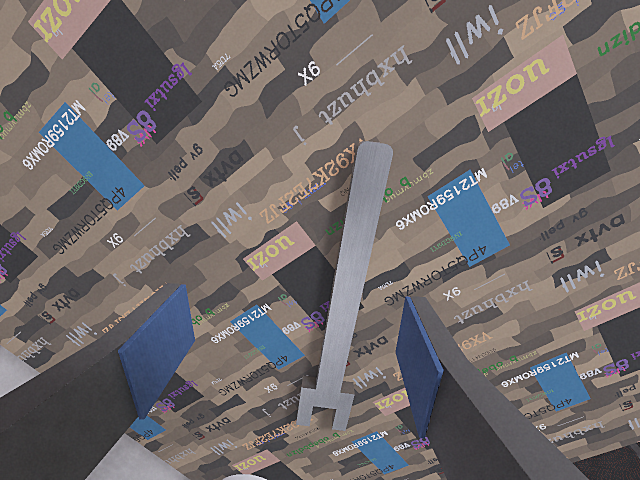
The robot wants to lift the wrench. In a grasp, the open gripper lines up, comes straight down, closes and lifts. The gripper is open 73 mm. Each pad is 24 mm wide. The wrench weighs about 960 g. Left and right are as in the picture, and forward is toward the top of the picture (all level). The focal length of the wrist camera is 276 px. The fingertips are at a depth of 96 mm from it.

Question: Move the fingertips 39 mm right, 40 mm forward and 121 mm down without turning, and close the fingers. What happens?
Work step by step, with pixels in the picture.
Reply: Open fingertips: (318, 159) and (424, 163)
Their height above the table: 17 mm
Way in: clear.
Between the pads: nothing. They close 3 mm short of it.
Answer: The fingers miss it, and close on air.
